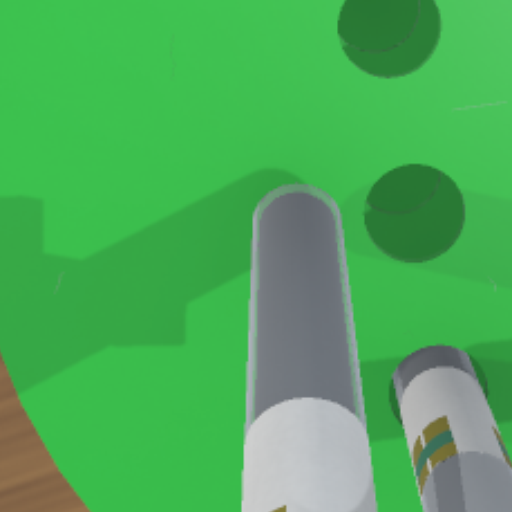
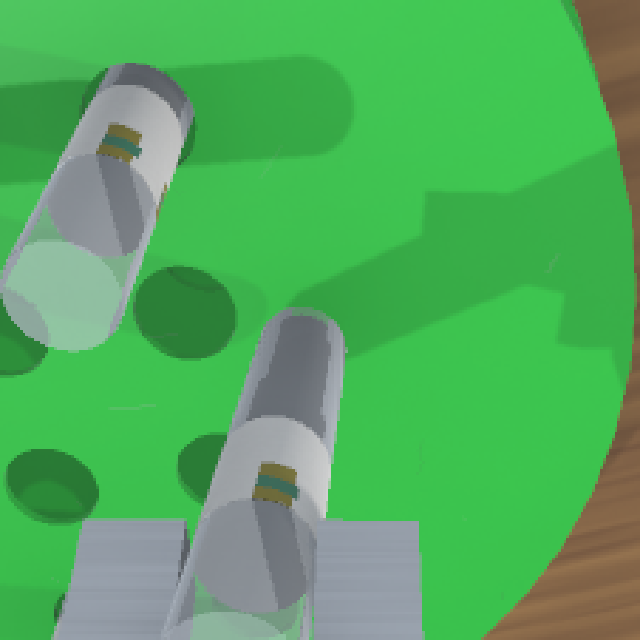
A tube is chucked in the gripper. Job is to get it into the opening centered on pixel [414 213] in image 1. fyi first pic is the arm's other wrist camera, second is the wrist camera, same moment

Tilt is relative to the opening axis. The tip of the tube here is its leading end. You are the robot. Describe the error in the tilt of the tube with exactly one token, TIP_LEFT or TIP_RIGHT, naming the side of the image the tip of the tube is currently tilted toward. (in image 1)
TIP_RIGHT
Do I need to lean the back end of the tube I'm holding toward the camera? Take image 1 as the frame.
Yes.
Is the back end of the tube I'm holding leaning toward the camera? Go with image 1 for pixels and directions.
No.
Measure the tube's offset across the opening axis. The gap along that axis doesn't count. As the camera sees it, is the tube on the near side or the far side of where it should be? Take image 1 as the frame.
the near side
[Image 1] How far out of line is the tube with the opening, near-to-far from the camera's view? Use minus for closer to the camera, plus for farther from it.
-5.2 mm
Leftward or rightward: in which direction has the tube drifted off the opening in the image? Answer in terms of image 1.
Leftward
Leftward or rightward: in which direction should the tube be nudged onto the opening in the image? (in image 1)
Rightward
